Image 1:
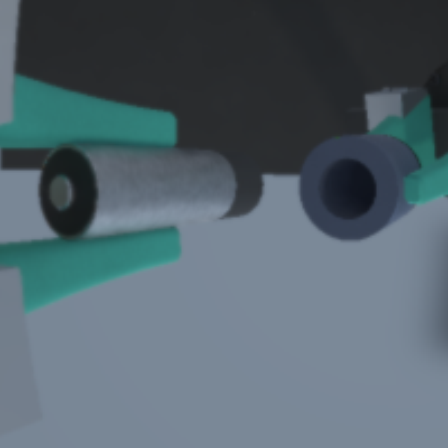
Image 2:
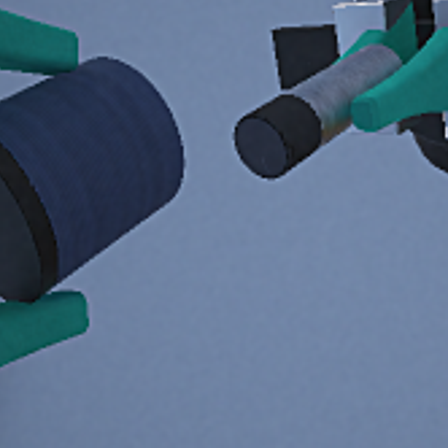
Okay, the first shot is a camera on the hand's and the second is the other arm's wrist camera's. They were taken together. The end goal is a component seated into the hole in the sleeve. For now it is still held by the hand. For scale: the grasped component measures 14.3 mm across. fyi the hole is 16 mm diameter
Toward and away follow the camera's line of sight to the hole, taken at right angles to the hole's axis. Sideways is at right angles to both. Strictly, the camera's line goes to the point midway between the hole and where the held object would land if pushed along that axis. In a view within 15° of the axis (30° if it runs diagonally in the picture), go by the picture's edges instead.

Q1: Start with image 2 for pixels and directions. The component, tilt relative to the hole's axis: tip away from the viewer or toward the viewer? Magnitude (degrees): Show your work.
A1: Tip at (260, 147)
50 mm back along its center line: (380, 70)
If it were straight, that would be at (367, 71)
The difference has a component of 12.0 px toward the viewer
At about 3.34 px/mm, that's 12.0 / 3.34 = 3.6 mm
Its back end leans asin(3.6 / 50) = 4° that way, so its tip points away from the viewer
Answer: Away, 4°
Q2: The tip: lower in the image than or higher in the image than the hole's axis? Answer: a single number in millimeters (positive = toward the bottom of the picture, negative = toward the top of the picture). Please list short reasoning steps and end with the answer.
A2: Tip at (260, 147), hole at (120, 135)
Gap along the axis ≈ 29.5 mm
Pushed straight in, it lands at (165, 217)
Its miss has a component of 93.1 px toward the bottom of the picture
Scale that way ≈ 5.96 px/mm
Offset = 93.1 / 5.96 = 15.6 mm
Answer: 15.6
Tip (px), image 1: (236, 184)
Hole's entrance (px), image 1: (347, 189)
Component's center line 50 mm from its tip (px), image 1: (65, 192)
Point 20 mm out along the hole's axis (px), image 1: (316, 198)
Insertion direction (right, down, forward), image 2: [-0.47, 0.44, -0.76]
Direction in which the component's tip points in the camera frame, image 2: [-0.54, 0.44, -0.72]
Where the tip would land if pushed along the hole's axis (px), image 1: (293, 173)
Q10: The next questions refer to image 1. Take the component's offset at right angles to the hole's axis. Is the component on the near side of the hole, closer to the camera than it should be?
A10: No
